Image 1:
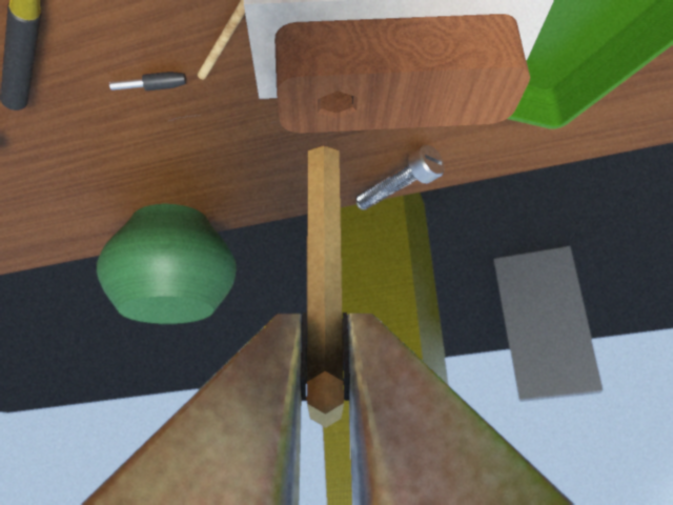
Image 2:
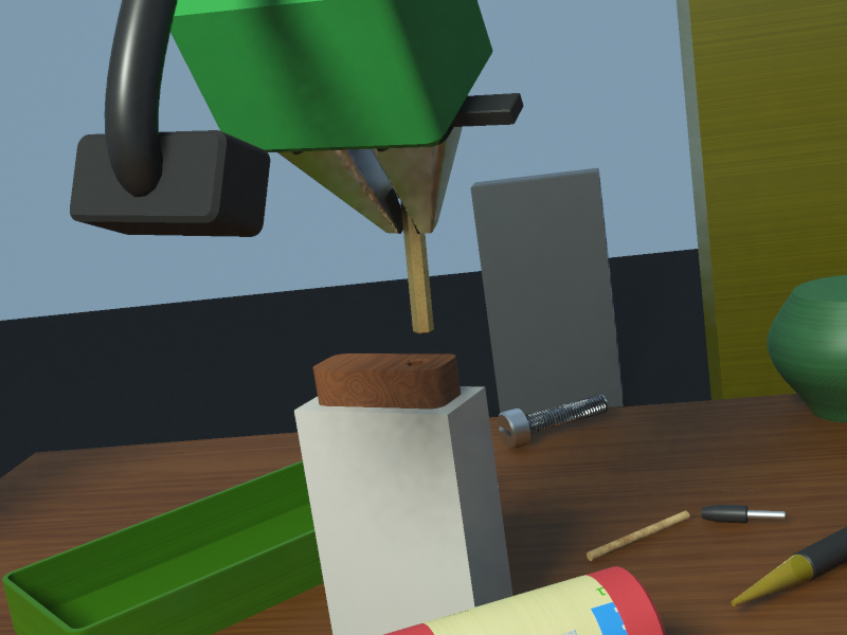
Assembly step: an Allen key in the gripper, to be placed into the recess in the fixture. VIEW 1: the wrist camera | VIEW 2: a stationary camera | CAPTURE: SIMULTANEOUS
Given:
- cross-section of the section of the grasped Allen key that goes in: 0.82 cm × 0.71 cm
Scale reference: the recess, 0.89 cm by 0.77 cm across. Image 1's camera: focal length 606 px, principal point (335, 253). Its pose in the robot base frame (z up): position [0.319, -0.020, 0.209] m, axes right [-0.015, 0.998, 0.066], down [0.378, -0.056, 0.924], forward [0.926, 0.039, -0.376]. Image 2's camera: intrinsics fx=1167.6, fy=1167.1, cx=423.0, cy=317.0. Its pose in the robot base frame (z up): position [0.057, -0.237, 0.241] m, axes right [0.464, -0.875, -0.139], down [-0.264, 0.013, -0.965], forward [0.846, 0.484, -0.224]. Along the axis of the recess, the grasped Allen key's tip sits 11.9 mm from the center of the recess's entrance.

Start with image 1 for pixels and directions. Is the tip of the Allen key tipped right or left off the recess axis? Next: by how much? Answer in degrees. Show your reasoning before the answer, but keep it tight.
Tip at (323, 153)
50 mm back along its center line: (325, 368)
If it were straight, that would be at (338, 367)
The difference has a component of 13.2 px left
At about 4.96 px/mm, that's 13.2 / 4.96 = 2.7 mm
Its tail end leans asin(2.7 / 50) = 3° that way, so its tip points right
Answer: 3° right

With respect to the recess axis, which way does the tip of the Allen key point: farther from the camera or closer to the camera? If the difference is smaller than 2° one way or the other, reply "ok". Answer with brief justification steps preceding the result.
Tip at (323, 153)
50 mm back along its center line: (325, 368)
If it were straight, that would be at (338, 367)
The difference has a component of 0.0 px farther from the camera
At about 1.01 px/mm, that's 0.0 / 1.01 = 0.0 mm
Its tail end leans asin(0.0 / 50) = 0° that way
Answer: ok

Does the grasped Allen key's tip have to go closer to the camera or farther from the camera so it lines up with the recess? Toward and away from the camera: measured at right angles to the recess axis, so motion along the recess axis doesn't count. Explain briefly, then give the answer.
Image 1: tip at (323, 153), recess at (337, 105)
Image 2: tip at (423, 331), recess at (416, 361)
Let g be the gap along the axis, d the offset away from image 1's camera, and s the offset to the right in image 1
s ≈ -4.0 mm
In image 1 it looks 10.7 mm out along the axis: 0.81 g + 0.59 d + 0.01 s = 10.7
In image 2 it looks 11.4 mm out along the axis: 0.97 g + 0.23 d + 0.12 s = 11.4
Solving: g = 11.8 mm, d = 2.1 mm
Answer: closer
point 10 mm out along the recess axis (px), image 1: (340, 141)
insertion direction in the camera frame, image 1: [-0.07, -0.92, 0.38]
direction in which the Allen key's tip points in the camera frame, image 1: [-0.01, -0.93, 0.38]
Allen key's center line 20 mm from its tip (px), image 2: (418, 281)
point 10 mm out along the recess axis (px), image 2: (413, 337)
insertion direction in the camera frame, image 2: [0.14, 0.96, 0.22]
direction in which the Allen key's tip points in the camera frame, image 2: [0.09, 0.96, 0.25]
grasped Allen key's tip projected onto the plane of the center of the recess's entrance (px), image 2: (427, 360)
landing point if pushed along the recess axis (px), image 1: (320, 111)
